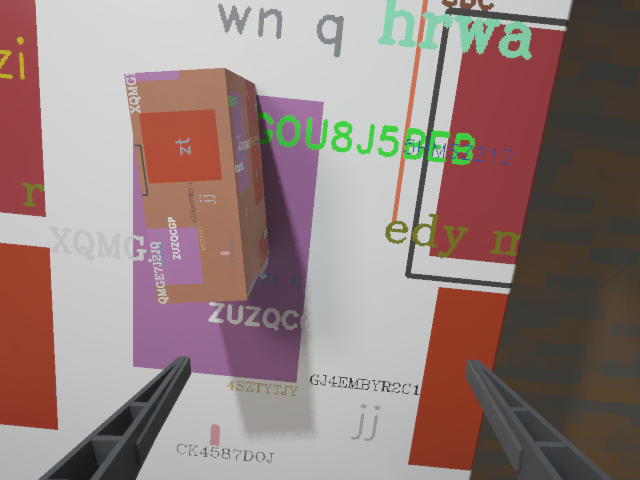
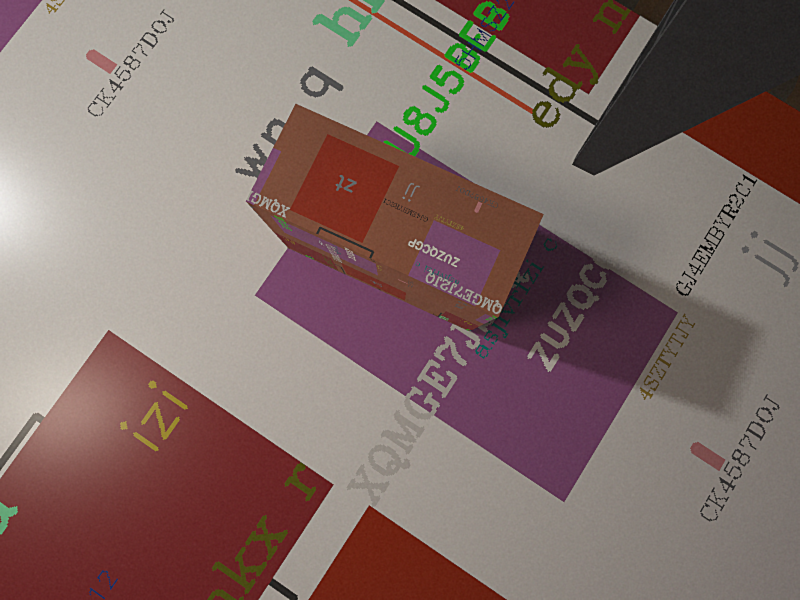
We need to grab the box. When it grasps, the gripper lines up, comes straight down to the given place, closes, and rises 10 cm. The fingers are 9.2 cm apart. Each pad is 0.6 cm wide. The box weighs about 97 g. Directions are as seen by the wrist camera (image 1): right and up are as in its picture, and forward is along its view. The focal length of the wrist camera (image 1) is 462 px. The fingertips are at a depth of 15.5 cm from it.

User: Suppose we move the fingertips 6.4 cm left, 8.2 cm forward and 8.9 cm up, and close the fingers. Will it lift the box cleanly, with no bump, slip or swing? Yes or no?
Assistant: Yes
